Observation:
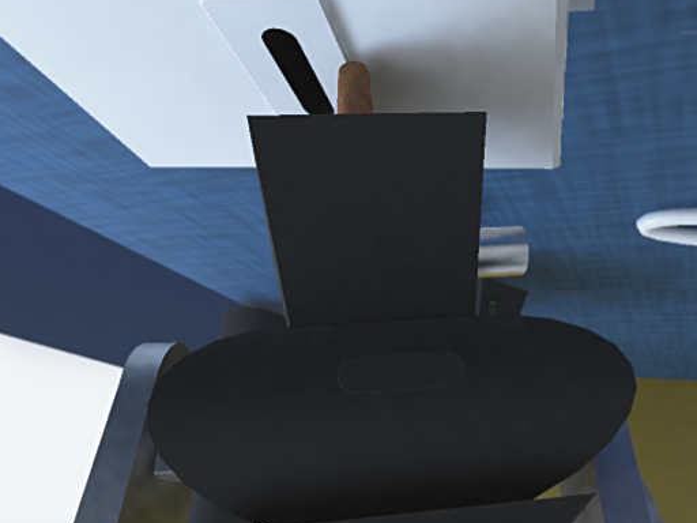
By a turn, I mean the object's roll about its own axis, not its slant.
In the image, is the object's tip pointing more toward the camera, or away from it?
Away

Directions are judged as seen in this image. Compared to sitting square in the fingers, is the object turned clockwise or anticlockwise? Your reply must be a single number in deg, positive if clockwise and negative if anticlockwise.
9
